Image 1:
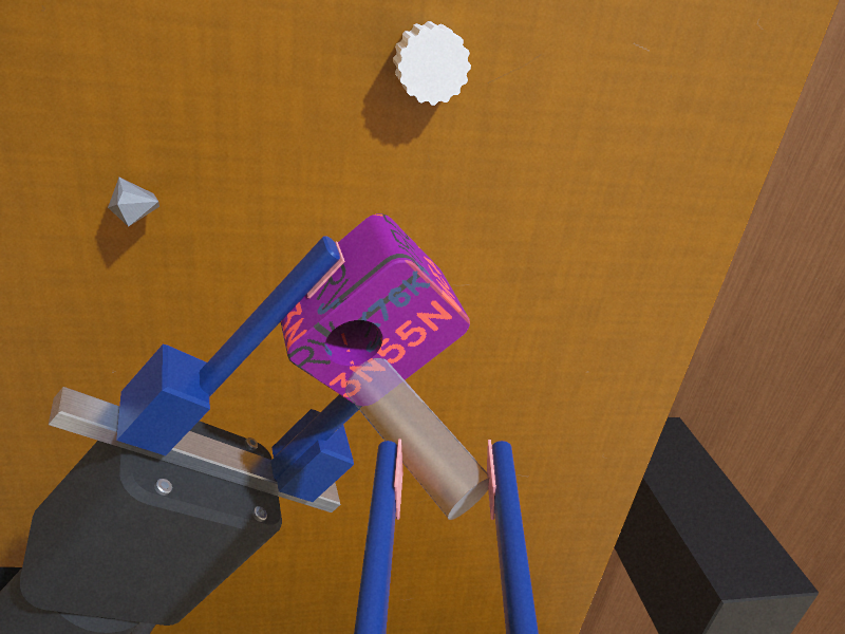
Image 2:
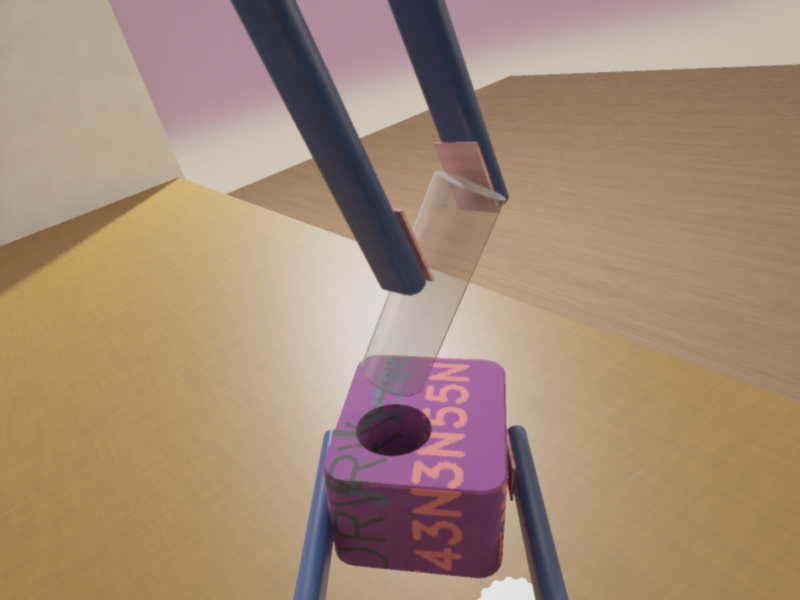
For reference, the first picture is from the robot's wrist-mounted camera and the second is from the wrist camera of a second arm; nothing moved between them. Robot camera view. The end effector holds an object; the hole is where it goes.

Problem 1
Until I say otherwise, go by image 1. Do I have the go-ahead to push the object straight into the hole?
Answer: No. Swing the object's back end 19° left and 15° to the near side, pivoting on its tip. Then push it straight in.
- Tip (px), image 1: [365, 375]
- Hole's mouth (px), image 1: [354, 343]
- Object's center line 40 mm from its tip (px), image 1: [469, 497]
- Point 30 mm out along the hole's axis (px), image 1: [382, 426]
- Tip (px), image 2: [390, 378]
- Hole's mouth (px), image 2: [393, 428]
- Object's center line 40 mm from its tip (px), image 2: [469, 187]
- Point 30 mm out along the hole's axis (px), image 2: [385, 303]
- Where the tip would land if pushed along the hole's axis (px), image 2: [394, 428]
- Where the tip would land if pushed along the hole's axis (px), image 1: [354, 343]
